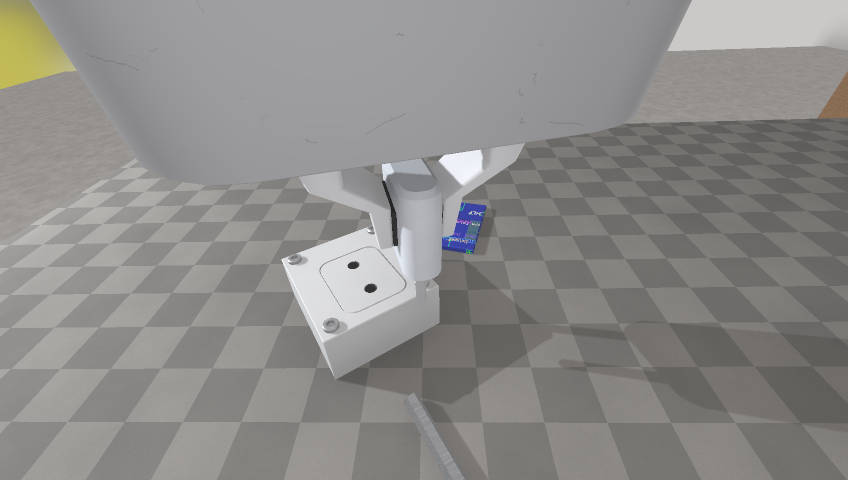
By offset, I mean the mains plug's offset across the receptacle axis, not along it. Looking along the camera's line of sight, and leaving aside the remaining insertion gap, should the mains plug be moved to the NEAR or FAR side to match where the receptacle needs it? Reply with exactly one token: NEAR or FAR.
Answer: FAR
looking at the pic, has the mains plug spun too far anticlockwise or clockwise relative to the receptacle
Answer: clockwise
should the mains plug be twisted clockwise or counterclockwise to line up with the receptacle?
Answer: counterclockwise
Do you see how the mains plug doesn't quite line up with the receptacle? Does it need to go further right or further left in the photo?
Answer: It needs to go further left.
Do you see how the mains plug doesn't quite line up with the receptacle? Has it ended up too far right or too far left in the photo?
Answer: It's ended up too far right.
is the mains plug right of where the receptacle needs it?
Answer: yes
